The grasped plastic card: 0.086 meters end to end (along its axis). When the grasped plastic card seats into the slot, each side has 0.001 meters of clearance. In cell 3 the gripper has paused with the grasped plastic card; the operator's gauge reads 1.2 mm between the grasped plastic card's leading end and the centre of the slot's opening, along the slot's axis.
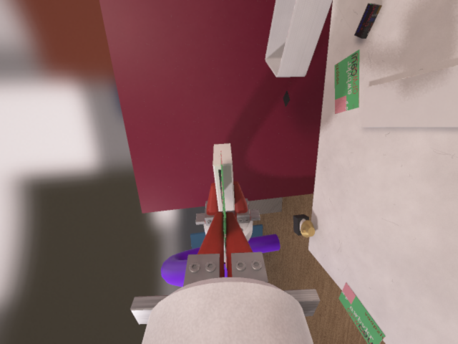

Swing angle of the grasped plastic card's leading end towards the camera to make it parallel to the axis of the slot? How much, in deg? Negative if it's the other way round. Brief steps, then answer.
If it were straight, the grasped plastic card would be seen about 36° from end-on
It's seen about 34° from end-on
Its rear end leans 36 - 34 = 2° towards the camera, so its leading end points away from the camera
So: +2
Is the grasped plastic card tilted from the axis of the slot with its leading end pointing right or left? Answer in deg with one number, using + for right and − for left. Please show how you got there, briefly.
Leading end at (221, 173)
50 mm back along its center line: (223, 207)
If it were straight, that would be at (222, 209)
The difference has a component of 1.3 px right
At about 1.21 px/mm, that's 1.3 / 1.21 = 1.1 mm
Its rear end leans asin(1.1 / 50) = 1° that way, so its leading end points left
So: -1
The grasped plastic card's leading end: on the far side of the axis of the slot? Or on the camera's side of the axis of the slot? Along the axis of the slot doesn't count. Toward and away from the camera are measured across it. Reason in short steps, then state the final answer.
Leading end at (221, 173), slot at (221, 190)
Gap along the axis ≈ 1.2 mm
Pushed straight in, it lands at (221, 173)
Its miss has a component of 16.9 px towards the camera
Scale that way ≈ 0.73 px/mm
Offset = 16.9 / 0.73 = 23.2 mm
So: Camera's side
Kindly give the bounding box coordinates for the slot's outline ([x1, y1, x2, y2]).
[218, 169, 224, 207]
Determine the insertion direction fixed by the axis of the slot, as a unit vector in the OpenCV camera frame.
[-0.04, -0.58, 0.81]
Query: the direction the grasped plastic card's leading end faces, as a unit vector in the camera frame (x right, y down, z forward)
[-0.06, -0.55, 0.83]
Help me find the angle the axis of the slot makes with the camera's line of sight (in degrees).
41°
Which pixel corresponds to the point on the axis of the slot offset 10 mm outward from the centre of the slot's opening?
(221, 196)
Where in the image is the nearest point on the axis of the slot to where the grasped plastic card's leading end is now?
(221, 190)
